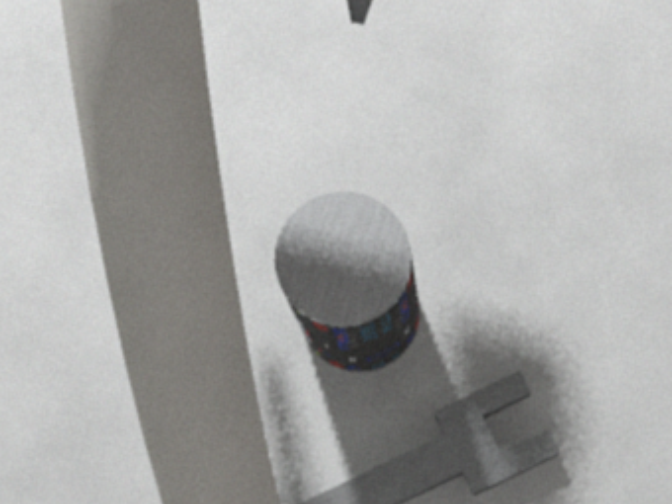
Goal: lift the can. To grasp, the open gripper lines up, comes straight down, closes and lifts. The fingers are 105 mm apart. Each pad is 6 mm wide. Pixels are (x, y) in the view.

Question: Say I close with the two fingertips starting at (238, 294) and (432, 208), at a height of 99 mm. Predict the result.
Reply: It's held firmly, and lifts cleanly.
